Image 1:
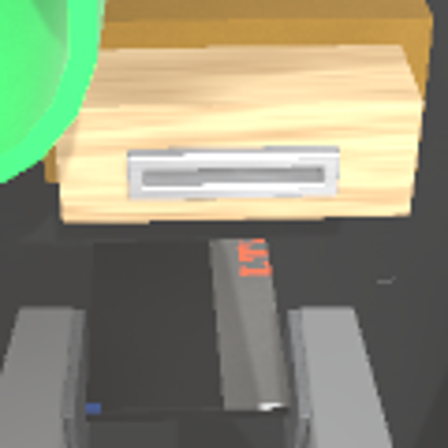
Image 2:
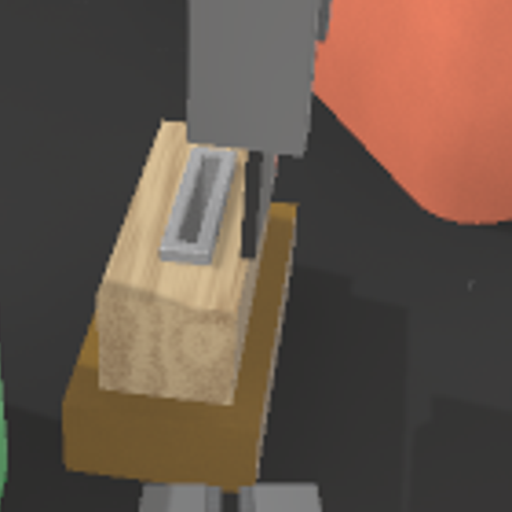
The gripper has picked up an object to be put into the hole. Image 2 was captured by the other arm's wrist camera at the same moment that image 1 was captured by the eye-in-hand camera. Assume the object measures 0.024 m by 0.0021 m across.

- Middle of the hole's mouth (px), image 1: (234, 178)
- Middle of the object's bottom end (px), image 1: (179, 245)
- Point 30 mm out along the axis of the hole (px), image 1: (246, 328)
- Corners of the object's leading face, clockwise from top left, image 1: (93, 241), (265, 237), (264, 249), (94, 253)
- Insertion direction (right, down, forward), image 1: [-0.01, -0.55, 0.83]
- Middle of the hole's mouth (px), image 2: (200, 195)
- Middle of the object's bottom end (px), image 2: (258, 214)
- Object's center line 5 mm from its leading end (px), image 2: (261, 184)
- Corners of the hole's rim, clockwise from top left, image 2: (204, 153), (221, 155), (197, 241), (178, 239)
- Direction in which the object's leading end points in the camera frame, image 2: [-0.05, 0.82, 0.58]
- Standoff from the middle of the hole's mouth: 2.7 mm
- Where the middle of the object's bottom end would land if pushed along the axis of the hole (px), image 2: (257, 230)
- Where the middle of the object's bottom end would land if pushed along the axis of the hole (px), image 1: (179, 234)

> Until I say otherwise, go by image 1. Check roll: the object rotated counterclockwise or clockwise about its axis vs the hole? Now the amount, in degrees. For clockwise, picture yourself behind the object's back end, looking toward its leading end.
Clockwise, 1 deg

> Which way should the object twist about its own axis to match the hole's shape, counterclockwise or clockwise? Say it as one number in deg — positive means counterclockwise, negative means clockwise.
1

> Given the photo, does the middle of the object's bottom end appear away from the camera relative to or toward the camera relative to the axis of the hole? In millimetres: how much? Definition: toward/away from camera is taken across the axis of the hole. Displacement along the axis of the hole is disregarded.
Away, 9.2 mm

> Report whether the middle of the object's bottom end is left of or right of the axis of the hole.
Left

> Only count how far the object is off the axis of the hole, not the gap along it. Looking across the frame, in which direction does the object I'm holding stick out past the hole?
To the left.

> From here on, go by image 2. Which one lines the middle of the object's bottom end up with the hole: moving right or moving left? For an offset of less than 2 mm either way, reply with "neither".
Left

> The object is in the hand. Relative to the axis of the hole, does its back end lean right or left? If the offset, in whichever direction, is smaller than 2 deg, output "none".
none
